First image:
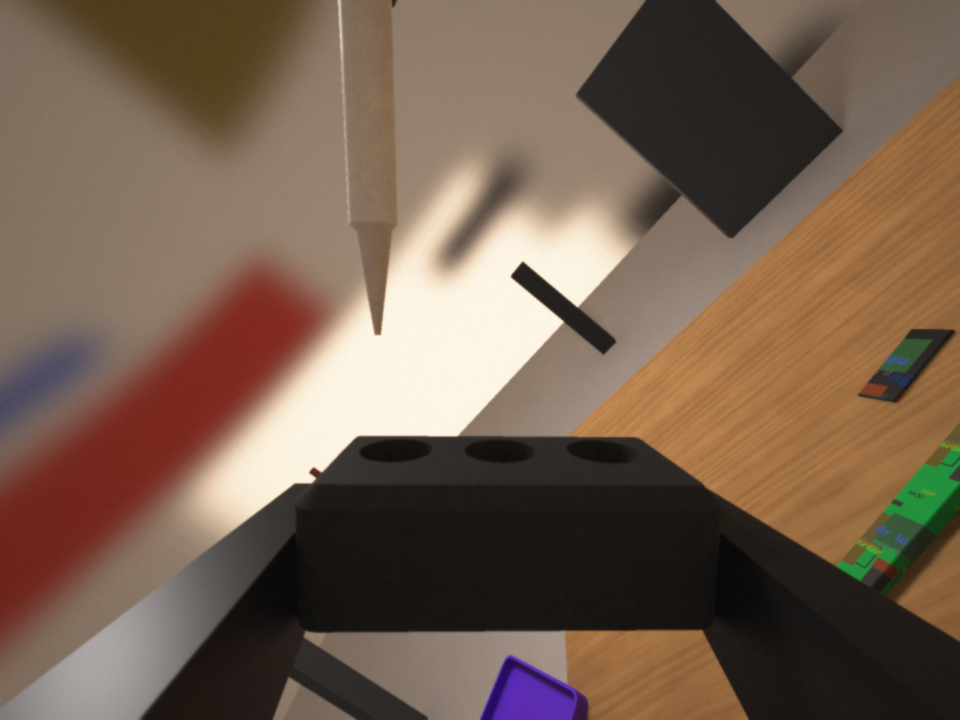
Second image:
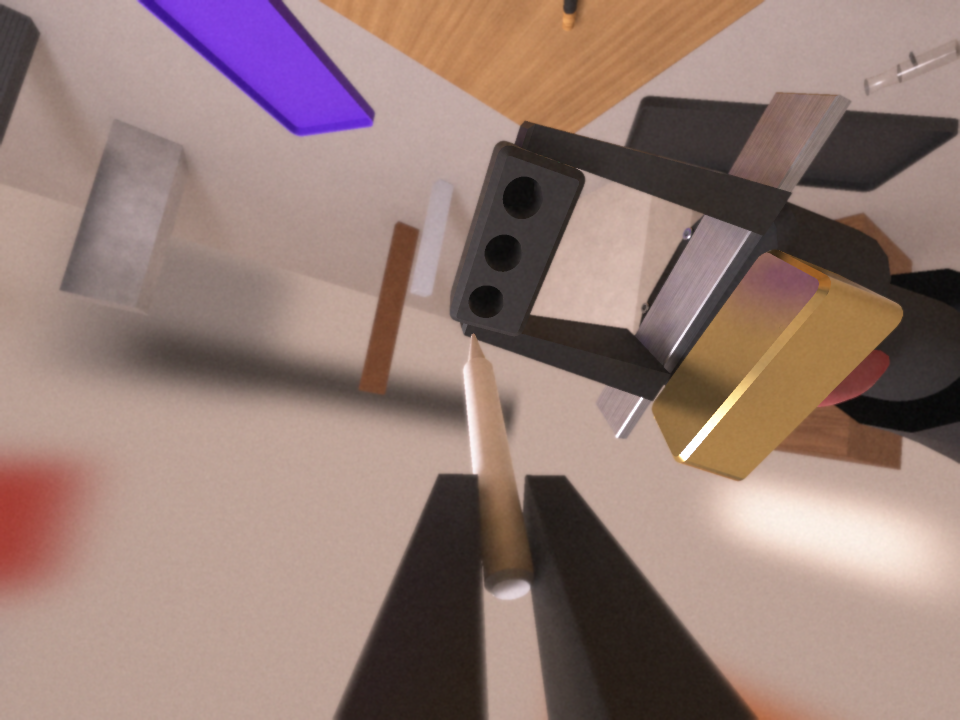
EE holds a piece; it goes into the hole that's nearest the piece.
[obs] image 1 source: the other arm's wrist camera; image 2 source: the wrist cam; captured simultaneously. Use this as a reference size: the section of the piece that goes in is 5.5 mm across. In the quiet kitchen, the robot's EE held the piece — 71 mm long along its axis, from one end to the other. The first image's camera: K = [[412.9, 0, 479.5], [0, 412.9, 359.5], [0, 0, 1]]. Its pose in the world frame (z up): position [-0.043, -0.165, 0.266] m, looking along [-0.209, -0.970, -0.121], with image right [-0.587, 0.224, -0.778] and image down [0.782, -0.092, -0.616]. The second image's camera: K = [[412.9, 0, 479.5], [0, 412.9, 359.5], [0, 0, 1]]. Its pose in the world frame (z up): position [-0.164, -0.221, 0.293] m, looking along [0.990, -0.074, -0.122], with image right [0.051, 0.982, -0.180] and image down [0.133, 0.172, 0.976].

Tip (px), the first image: (377, 335)
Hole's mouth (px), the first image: (396, 449)
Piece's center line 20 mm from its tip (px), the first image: (373, 205)
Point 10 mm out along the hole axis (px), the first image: (395, 386)
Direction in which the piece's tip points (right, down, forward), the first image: [0.00, 0.99, 0.16]
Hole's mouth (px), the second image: (486, 302)
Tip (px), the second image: (473, 335)
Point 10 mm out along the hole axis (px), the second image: (488, 315)
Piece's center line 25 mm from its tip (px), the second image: (481, 389)
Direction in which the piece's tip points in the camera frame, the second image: [-0.09, -0.55, 0.83]
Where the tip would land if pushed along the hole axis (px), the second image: (471, 308)
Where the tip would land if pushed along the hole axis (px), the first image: (378, 442)
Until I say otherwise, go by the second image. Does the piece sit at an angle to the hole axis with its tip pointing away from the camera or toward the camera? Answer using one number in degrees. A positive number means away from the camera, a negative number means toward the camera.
-2
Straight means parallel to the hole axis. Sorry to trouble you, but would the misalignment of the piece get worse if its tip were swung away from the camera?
No
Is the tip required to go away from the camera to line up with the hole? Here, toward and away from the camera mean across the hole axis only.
No
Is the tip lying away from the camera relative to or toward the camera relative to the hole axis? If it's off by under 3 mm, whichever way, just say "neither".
neither
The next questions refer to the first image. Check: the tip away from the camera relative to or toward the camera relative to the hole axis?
Away
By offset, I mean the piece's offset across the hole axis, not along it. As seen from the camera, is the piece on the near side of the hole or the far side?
far
